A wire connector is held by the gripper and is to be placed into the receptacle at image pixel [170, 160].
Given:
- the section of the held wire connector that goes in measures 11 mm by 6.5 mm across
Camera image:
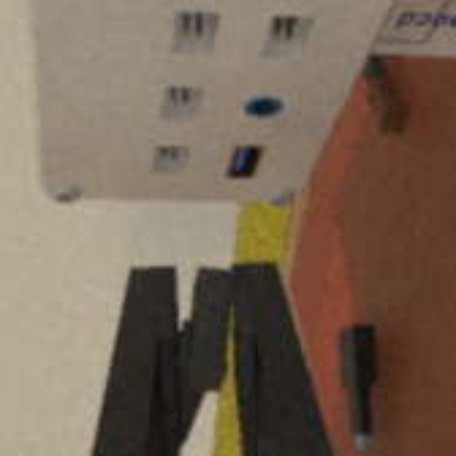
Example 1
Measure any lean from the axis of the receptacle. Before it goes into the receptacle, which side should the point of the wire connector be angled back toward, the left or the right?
It should be angled back toward the left.
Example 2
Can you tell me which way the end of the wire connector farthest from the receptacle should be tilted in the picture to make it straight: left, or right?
Right
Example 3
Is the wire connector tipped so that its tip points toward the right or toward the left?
Its tip points toward the right.
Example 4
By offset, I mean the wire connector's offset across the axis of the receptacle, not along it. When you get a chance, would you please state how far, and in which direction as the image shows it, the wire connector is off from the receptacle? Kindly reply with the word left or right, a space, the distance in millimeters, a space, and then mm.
right 7 mm
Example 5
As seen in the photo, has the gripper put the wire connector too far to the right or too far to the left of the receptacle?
It has put it too far to the right.
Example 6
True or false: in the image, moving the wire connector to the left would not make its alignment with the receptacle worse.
True
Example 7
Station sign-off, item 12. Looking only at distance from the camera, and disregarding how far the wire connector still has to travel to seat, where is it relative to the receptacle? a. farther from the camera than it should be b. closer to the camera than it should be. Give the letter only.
b
